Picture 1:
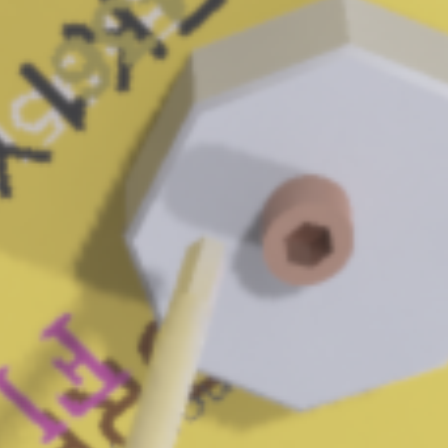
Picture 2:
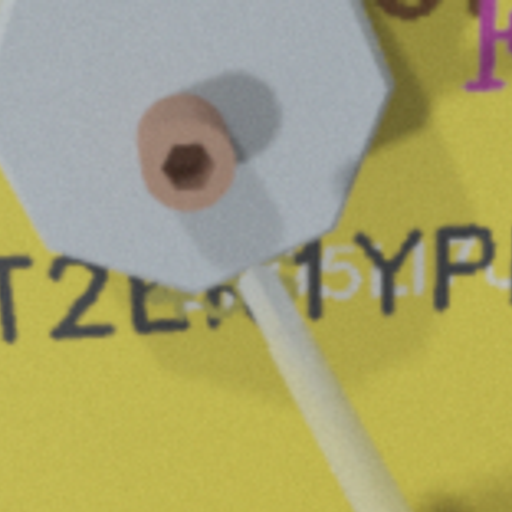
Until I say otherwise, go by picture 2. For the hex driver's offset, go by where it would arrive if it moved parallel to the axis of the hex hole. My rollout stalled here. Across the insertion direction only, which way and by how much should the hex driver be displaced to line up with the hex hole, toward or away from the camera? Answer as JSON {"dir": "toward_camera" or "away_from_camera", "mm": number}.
{"dir": "toward_camera", "mm": 9.1}

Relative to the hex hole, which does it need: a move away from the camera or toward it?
toward

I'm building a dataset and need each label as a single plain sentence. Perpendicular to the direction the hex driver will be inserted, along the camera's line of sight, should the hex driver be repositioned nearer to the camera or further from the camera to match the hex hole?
It should be repositioned nearer to the camera.

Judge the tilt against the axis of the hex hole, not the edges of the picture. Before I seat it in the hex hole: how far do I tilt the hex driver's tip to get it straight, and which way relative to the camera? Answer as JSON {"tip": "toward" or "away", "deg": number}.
{"tip": "away", "deg": 6}

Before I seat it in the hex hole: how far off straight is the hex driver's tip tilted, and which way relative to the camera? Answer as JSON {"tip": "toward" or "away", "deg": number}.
{"tip": "toward", "deg": 6}

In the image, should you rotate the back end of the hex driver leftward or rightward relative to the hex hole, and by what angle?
Leftward, 9°

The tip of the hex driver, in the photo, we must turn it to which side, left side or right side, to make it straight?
right

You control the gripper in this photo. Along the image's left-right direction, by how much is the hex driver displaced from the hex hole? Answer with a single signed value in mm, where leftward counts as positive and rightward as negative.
-3.7 mm
